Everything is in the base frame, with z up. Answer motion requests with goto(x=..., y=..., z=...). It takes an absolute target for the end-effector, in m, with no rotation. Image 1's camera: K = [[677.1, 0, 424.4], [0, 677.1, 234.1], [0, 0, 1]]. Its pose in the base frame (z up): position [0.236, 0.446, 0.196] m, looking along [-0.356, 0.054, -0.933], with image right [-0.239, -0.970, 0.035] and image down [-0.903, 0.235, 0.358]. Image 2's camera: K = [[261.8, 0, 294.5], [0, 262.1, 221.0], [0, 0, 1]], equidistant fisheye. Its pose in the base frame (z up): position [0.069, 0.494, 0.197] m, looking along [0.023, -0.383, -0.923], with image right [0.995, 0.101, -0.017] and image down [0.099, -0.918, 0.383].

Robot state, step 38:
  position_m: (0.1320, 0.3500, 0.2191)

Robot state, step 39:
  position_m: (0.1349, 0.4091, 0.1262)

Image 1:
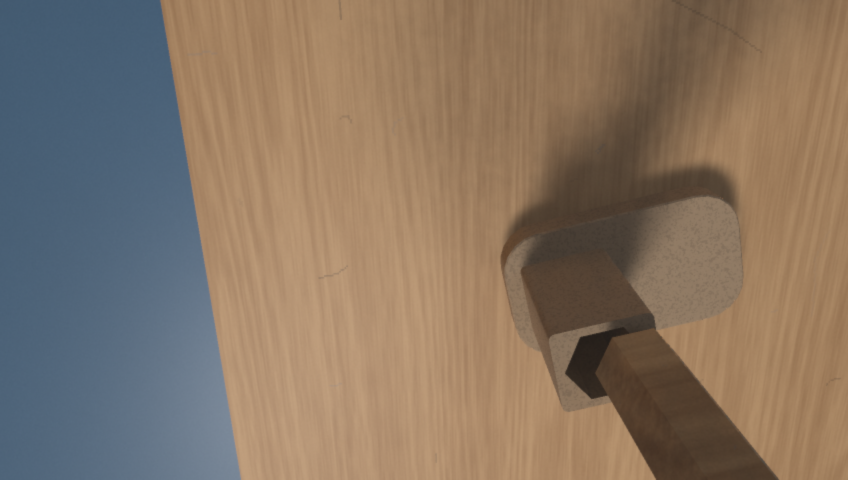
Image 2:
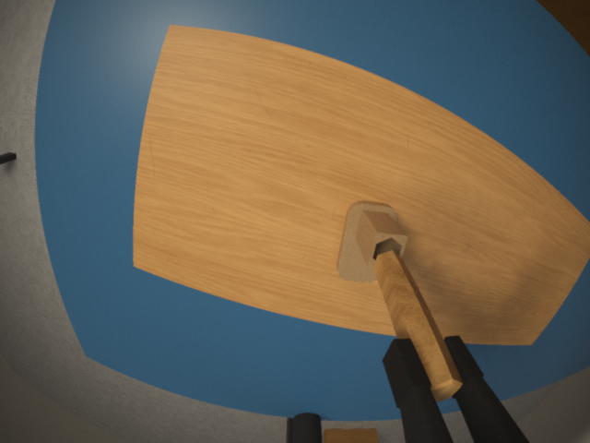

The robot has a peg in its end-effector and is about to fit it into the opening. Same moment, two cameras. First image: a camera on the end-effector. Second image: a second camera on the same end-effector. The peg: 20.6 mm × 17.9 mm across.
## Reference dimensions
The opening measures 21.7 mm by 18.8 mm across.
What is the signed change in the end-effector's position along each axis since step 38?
(0.0029, 0.0591, -0.0929)
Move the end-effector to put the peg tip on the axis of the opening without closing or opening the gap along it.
goto(x=0.1342, y=0.4153, z=0.1262)
